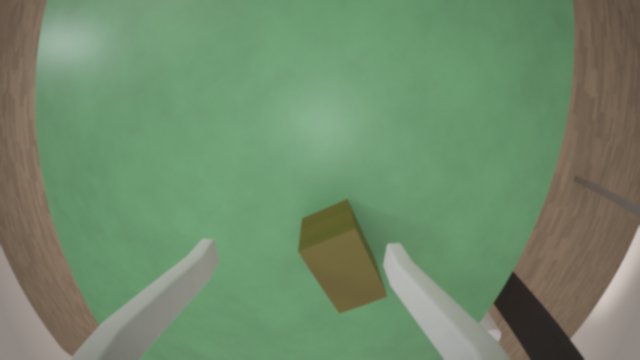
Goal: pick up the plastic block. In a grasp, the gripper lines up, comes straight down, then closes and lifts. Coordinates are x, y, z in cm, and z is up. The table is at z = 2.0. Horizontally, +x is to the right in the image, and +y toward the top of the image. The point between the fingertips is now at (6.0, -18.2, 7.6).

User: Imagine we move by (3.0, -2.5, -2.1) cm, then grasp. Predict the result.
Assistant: It's held firmly, and lifts cleanly.
